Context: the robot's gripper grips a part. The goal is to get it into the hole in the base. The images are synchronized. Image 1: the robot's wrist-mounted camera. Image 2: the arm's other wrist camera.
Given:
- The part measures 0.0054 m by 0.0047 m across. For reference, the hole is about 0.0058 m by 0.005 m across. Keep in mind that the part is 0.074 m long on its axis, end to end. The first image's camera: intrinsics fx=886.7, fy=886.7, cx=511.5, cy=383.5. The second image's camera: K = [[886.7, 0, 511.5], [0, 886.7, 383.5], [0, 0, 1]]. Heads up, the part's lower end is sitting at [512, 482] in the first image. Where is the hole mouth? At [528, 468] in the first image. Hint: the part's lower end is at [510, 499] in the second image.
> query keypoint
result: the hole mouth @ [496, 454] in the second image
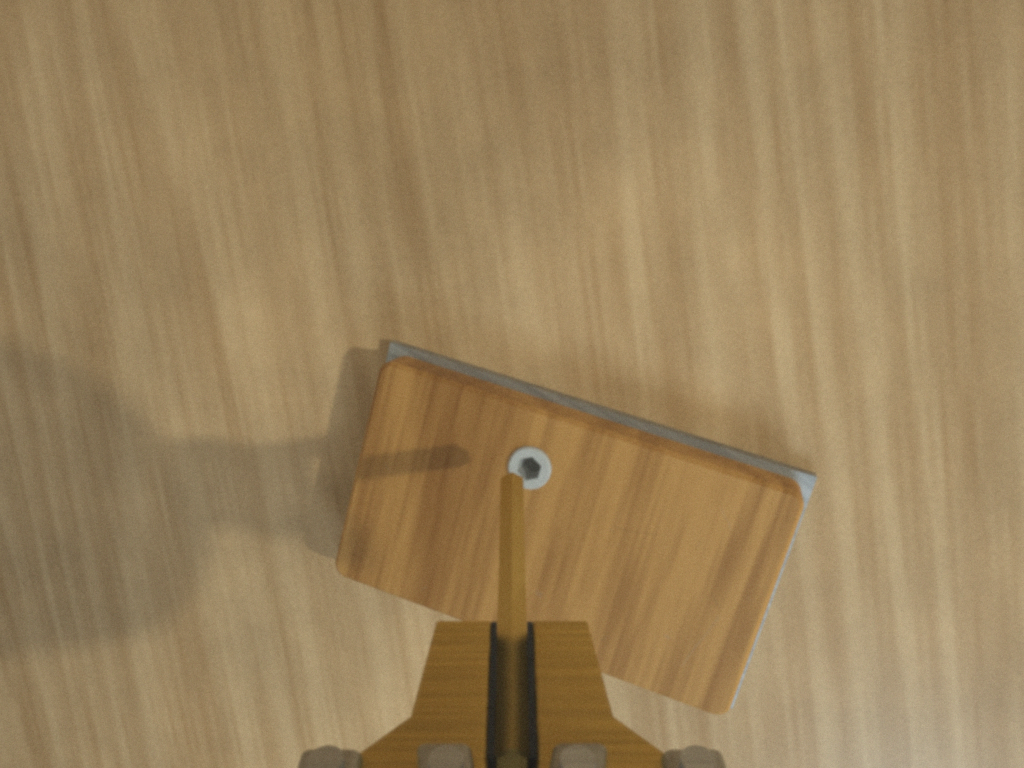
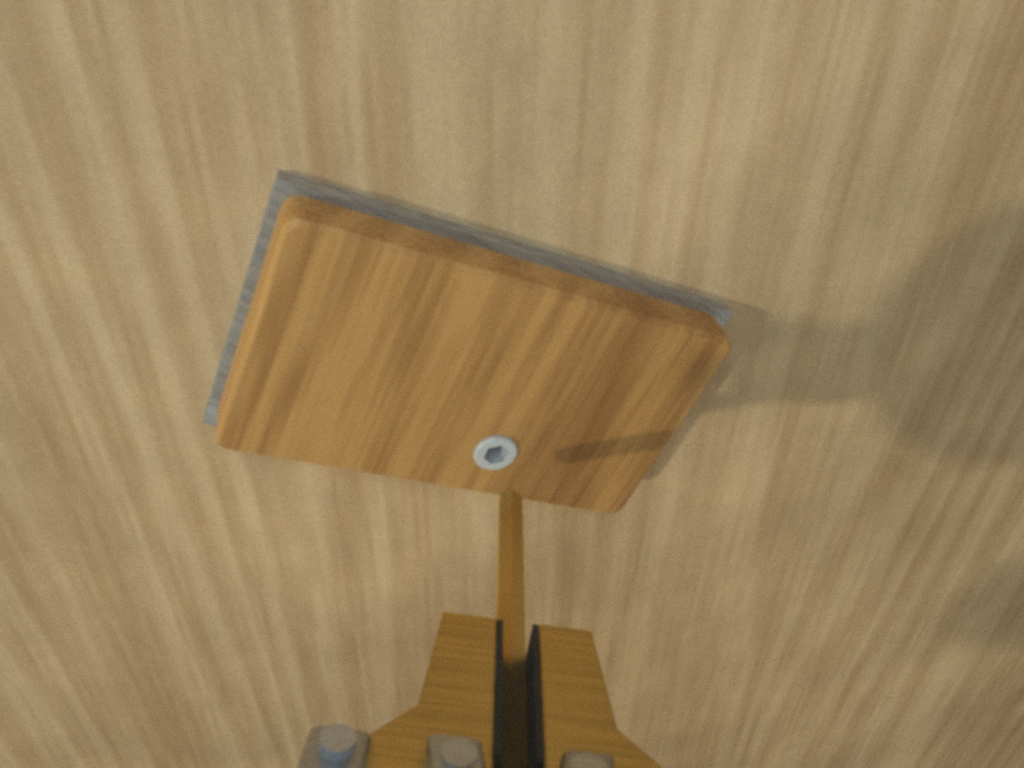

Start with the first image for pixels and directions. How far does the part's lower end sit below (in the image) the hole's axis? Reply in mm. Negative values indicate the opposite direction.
-0.7
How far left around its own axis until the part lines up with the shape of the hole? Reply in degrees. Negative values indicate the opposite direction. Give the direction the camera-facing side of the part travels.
-13
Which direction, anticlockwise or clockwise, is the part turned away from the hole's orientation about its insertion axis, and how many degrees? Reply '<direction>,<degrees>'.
anticlockwise,13
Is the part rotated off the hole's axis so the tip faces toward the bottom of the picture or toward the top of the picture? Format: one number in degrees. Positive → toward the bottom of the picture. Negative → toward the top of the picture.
-13
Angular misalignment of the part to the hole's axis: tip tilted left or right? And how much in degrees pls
13 deg left
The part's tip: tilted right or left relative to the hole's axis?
Left
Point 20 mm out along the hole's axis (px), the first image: [507, 495]
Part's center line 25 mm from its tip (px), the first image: [512, 551]
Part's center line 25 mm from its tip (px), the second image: [510, 569]
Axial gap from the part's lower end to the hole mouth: 13.0 mm
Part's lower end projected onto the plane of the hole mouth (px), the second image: [498, 457]
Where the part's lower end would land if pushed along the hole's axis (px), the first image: [525, 465]
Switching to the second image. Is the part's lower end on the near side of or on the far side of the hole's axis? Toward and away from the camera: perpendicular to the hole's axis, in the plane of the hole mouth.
Far side
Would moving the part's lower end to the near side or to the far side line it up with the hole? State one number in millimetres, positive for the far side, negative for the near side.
-0.9
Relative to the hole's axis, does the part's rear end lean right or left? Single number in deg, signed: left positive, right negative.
8
